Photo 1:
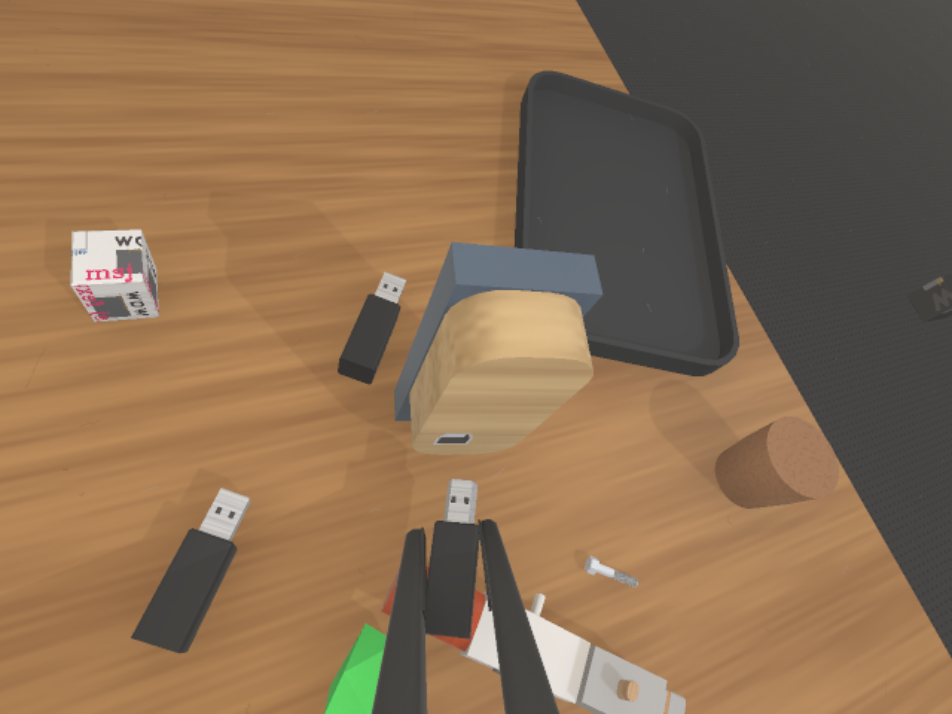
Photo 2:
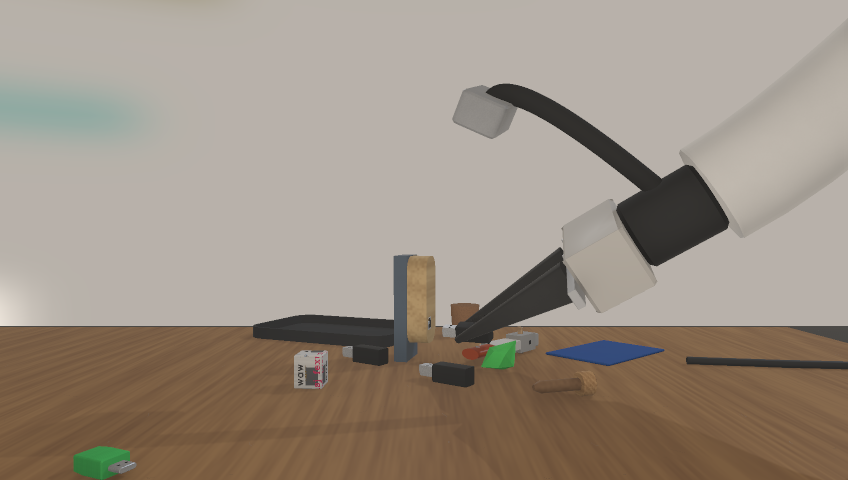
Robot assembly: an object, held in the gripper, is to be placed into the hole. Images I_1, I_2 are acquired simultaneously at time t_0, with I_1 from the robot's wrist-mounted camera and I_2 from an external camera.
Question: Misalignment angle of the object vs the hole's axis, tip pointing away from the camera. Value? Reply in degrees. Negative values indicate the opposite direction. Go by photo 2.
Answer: 12
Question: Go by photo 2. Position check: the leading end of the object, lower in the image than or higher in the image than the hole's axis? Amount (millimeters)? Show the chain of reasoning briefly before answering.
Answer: Tip at (444, 330), hole at (429, 322)
Gap along the axis ≈ 11.0 mm
Pushed straight in, it lands at (430, 329)
Its miss has a component of 6.6 px down in the image
Scale that way ≈ 1.28 px/mm
Offset = 6.6 / 1.28 = 5.2 mm
Answer: 5.2 mm lower
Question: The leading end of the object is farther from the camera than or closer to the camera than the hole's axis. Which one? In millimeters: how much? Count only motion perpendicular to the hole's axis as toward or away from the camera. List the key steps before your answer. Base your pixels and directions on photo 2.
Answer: Photo 2: tip at (444, 330), hole at (429, 322)
Photo 1: tip at (462, 482), hole at (454, 438)
Let g be the gap along the axis, d the offset away from photo 2's camera, and s the offset downward in photo 2
s ≈ 5.2 mm
In photo 2 it looks 11.5 mm out along the axis: 0.97 g + 0.22 d = 11.5
In photo 1 it looks 1.3 mm across the axis (right is positive): 0.91 d - 0.42 s = 1.3
Solving: g = 11.0 mm, d = 3.8 mm
Answer: 3.8 mm farther
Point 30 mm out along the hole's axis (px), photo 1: (464, 552)
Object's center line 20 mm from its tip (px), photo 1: (454, 557)
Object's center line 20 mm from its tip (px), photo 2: (467, 331)
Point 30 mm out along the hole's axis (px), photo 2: (467, 324)
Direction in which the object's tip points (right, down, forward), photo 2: [-0.90, 0.00, 0.43]
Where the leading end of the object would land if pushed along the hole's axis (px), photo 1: (459, 444)
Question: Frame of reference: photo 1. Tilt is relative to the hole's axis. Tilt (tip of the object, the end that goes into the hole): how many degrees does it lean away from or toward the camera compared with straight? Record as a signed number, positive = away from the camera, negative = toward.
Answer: 3°
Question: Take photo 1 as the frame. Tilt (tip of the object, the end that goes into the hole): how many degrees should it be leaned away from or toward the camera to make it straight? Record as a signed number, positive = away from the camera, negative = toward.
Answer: -3°
